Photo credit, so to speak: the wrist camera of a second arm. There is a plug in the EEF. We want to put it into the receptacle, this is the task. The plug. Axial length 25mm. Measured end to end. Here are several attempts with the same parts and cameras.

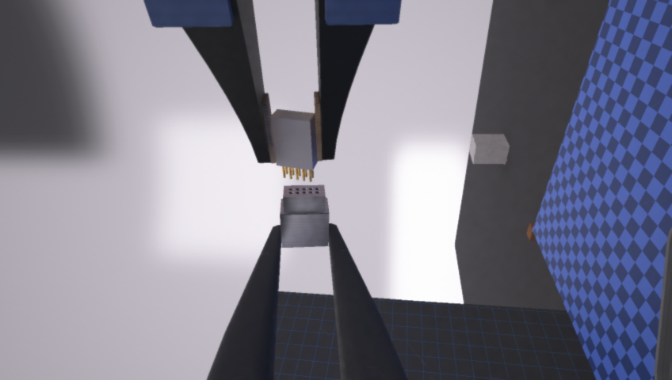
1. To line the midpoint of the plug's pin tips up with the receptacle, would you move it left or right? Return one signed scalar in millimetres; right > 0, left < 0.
2.0
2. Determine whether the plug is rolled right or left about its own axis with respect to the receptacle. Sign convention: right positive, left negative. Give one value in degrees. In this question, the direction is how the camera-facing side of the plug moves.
-19
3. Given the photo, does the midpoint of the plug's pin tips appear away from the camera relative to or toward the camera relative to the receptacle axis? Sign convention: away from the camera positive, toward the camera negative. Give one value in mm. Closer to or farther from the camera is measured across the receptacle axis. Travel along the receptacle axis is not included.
-1.5
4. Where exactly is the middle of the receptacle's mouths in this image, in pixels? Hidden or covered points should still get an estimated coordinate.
(304, 190)

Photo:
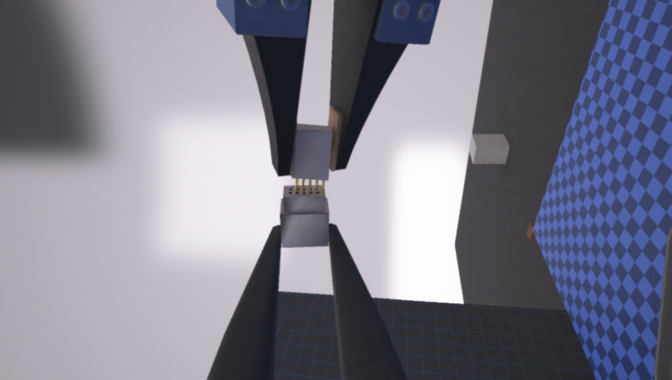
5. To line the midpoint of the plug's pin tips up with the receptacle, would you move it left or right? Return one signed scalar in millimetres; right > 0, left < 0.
-2.1
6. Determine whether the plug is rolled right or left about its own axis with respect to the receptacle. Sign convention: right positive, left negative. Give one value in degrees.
-4
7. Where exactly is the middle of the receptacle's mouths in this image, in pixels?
(304, 190)

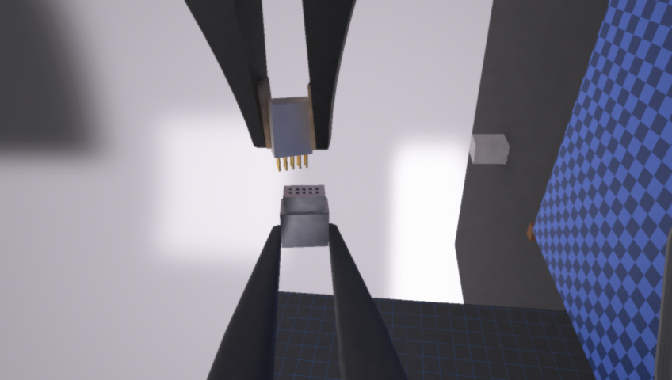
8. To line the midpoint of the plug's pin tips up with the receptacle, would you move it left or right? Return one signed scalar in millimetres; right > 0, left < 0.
4.2
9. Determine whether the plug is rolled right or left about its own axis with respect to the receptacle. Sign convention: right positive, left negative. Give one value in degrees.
15
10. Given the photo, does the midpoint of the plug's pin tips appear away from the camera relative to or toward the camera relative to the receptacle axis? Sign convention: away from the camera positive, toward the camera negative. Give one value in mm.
-0.2
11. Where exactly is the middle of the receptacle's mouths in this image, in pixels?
(304, 190)

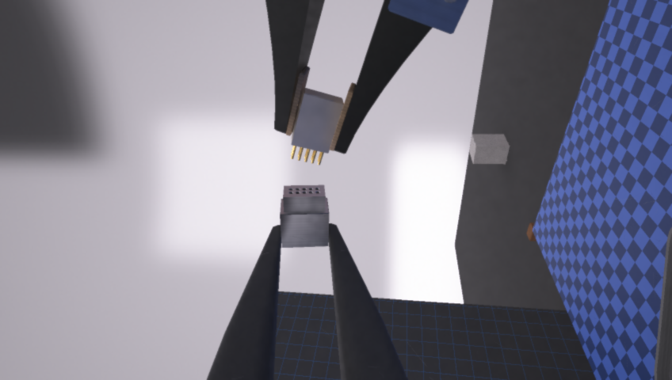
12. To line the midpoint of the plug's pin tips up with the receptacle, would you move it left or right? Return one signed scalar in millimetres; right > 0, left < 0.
-0.7
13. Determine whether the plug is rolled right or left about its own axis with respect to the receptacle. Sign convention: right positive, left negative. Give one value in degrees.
1
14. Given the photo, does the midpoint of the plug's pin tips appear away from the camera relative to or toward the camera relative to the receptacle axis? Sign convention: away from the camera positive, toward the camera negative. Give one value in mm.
1.4
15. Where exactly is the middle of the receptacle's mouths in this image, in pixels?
(304, 190)

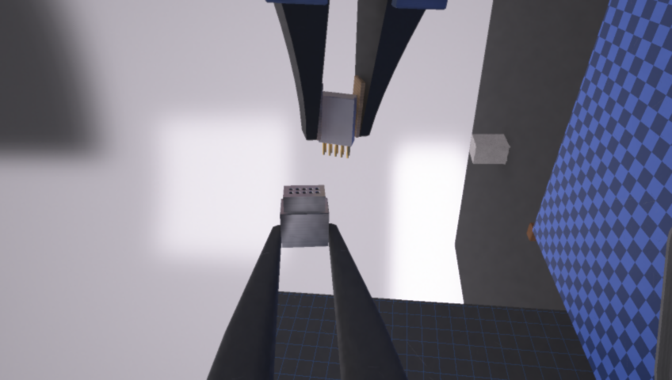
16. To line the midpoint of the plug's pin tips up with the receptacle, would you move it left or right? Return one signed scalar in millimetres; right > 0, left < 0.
-12.7
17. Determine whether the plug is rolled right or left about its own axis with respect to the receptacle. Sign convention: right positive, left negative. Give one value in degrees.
-19
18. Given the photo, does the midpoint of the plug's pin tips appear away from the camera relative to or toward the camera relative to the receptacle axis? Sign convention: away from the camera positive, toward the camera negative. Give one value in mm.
16.6
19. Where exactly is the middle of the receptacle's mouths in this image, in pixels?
(304, 190)
